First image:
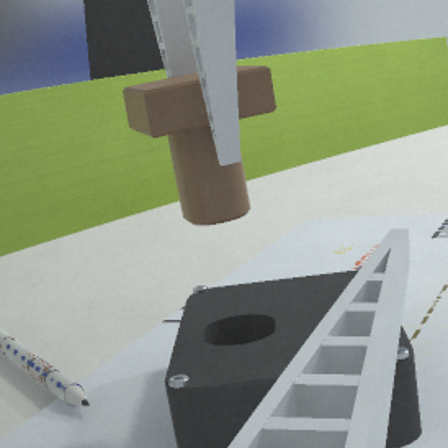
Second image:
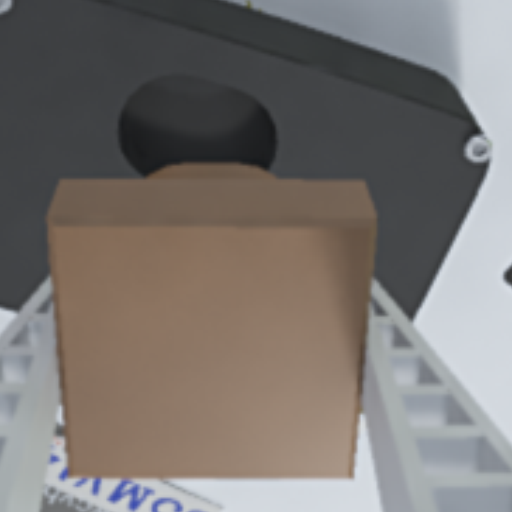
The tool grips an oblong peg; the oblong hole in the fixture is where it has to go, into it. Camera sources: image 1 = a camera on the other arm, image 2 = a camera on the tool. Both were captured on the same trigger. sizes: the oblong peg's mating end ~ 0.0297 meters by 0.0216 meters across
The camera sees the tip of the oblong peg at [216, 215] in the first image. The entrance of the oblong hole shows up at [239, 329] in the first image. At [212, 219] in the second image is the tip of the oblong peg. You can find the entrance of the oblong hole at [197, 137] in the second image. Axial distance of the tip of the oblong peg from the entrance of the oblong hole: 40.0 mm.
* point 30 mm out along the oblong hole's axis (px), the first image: [227, 244]
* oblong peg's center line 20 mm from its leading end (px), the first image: [206, 157]
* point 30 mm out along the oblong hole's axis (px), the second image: [196, 202]
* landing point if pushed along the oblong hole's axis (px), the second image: [210, 129]
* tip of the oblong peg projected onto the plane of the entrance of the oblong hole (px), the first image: [232, 328]
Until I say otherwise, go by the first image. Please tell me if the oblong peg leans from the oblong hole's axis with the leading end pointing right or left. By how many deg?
4 deg right
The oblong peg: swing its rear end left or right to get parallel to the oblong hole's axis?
right
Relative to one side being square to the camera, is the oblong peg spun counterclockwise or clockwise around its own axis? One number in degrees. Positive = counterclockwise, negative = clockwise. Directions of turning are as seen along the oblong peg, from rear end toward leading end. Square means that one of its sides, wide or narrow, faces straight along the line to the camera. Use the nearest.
13
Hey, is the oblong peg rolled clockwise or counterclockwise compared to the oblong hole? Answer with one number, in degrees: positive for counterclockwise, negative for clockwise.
18
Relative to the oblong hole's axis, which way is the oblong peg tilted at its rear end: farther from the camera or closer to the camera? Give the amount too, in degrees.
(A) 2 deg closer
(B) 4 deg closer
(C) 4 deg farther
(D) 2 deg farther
A
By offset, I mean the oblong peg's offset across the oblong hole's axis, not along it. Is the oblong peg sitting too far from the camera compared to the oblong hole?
Yes
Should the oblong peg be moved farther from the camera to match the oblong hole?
No
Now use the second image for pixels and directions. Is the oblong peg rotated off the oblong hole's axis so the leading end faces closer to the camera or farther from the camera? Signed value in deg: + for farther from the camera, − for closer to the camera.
4
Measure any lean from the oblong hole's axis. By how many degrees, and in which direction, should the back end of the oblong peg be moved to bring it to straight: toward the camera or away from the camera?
4°, away from the camera
